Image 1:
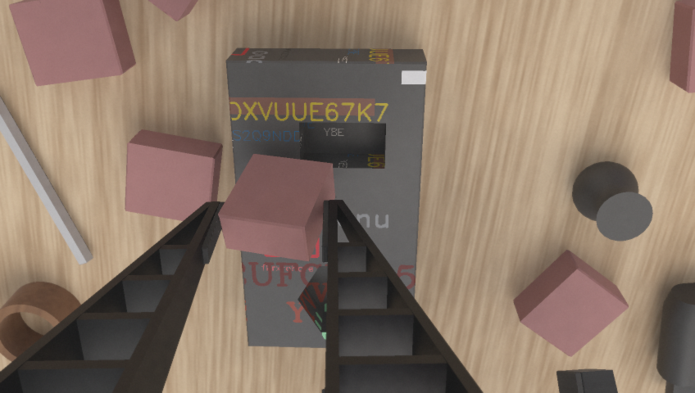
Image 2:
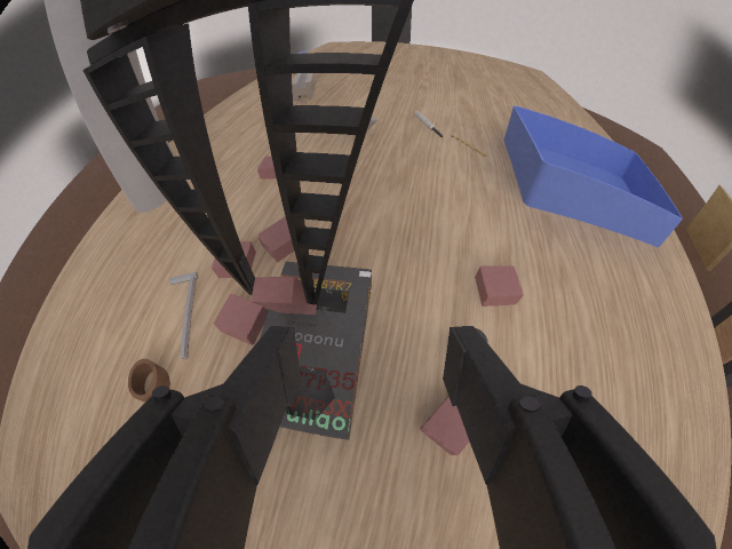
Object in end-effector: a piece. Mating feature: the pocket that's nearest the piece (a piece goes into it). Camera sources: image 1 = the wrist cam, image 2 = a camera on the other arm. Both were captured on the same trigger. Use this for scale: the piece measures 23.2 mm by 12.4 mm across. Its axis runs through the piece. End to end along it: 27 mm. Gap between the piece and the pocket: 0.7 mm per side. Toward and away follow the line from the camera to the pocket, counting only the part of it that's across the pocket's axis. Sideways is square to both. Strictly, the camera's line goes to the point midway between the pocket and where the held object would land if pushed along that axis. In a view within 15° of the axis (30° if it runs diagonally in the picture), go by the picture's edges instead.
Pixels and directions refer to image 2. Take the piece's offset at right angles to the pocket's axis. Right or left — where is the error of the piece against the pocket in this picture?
Left

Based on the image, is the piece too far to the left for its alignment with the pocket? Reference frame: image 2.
Yes

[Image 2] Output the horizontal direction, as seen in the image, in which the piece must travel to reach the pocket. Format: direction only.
right

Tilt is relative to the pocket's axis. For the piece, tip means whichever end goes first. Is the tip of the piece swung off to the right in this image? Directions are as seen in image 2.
Yes.

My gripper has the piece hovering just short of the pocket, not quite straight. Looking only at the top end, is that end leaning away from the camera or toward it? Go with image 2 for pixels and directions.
Toward the camera.

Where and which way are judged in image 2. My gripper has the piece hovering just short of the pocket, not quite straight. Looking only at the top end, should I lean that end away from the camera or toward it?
Away from the camera.
